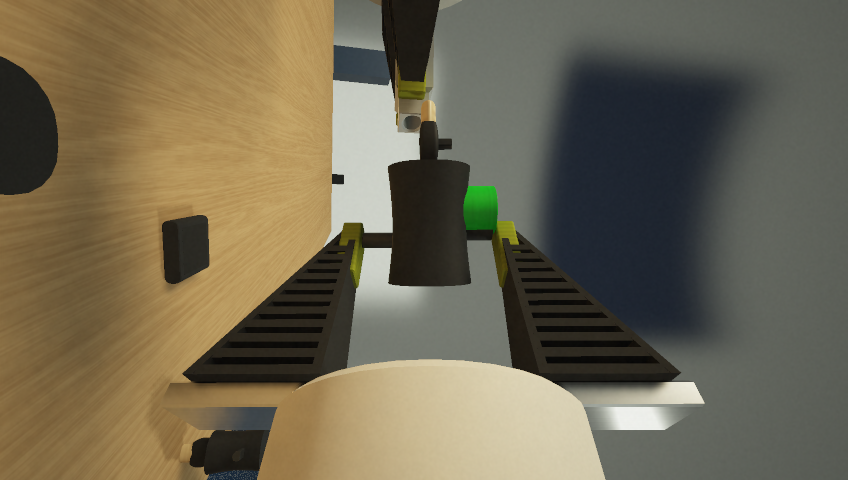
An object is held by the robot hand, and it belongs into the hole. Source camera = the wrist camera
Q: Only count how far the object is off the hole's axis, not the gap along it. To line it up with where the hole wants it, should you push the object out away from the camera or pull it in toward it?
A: Push out
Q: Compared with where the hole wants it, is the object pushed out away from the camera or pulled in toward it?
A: Pulled in
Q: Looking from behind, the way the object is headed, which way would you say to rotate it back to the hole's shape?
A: Clockwise.
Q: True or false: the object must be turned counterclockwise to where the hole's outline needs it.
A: False
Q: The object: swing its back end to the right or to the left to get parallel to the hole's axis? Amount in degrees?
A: 1.3° left
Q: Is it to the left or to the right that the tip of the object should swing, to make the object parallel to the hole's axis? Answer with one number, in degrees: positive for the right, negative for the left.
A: +1.3
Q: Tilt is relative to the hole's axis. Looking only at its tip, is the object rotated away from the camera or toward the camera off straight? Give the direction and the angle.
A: Toward the camera, 3.3°
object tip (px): (428, 107)
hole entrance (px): (412, 124)
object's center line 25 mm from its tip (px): (428, 173)
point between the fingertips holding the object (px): (428, 230)
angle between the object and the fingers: 41.8°
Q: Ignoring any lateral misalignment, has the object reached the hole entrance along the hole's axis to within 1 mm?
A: yes
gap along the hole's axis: 0.5 mm
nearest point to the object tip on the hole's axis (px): (412, 125)
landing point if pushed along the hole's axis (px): (428, 106)
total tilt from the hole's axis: 3.6°
